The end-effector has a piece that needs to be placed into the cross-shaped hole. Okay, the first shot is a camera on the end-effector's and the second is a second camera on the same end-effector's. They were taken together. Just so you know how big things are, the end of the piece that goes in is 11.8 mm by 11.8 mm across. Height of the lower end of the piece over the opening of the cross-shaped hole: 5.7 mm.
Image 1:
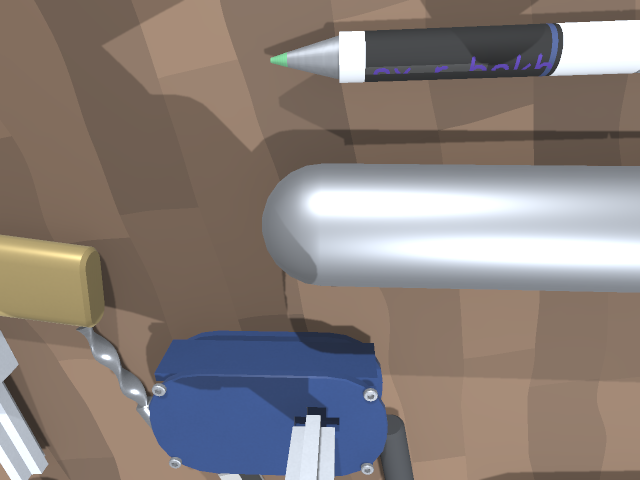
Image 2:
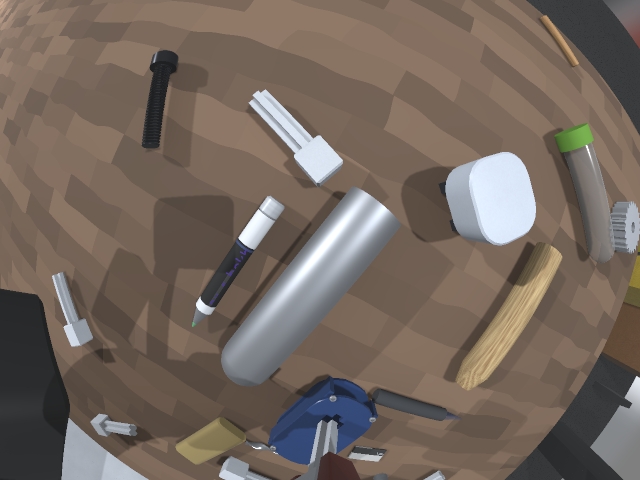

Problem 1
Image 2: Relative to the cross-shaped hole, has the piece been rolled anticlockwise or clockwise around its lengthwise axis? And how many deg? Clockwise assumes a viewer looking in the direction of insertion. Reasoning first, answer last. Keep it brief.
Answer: Across its tip, its midline runs from (320, 421) to (336, 431)
Matched to the cross-shaped hole, that would run from (320, 421) to (336, 431)
So it's rolled about 0°
So: 0°

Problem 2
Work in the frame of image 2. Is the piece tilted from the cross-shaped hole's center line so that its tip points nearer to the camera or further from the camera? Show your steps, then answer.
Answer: If it were straight, the piece would be seen about 46° from end-on
It's seen about 41° from end-on
Its tail end leans 46 - 41 = 5° nearer to the camera, so its tip points further from the camera
So: Further

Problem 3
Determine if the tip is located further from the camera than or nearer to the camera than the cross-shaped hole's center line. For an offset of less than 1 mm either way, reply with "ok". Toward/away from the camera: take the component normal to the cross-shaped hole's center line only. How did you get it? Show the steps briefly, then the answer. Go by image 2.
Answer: Image 2: tip at (328, 426), cross-shaped hole at (332, 422)
Image 1: tip at (313, 432), cross-shaped hole at (316, 424)
Let g be the gap along the axis, d the offset away from image 2's camera, and s the offset to the right in image 2
s ≈ -2.7 mm
In image 2 it looks 2.8 mm out along the axis: 0.7 g + 0.71 d + 0.01 s = 2.8
In image 1 it looks -0.6 mm across the axis (right is positive): -0.71 d + 0.7 s = -0.6
Solving: g = 5.9 mm, d = -1.8 mm
So: Nearer

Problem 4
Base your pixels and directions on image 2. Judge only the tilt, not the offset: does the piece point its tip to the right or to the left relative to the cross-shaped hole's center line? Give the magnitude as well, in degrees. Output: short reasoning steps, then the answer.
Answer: Tip at (328, 426)
20 mm back along its center line: (324, 449)
If it were straight, that would be at (328, 451)
The difference has a component of 3.8 px to the left
At about 1.97 px/mm, that's 3.8 / 1.97 = 1.9 mm
Its tail end leans asin(1.9 / 20) = 5° that way, so its tip points to the right
So: 5° right

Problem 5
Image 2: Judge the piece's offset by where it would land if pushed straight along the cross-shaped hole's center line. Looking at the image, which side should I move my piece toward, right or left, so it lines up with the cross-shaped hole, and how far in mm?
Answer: Right, 2.7 mm

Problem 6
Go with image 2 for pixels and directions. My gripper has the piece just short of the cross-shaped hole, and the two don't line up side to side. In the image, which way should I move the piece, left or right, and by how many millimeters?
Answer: Right, 2.7 mm
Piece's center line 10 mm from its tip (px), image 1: (311, 461)
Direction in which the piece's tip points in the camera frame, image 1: [0.04, -0.29, 0.96]
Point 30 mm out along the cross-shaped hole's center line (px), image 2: (334, 459)
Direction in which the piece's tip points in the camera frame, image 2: [0.11, 0.00, 0.99]
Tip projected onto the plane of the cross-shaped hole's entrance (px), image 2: (327, 420)
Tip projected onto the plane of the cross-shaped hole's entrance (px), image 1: (315, 416)
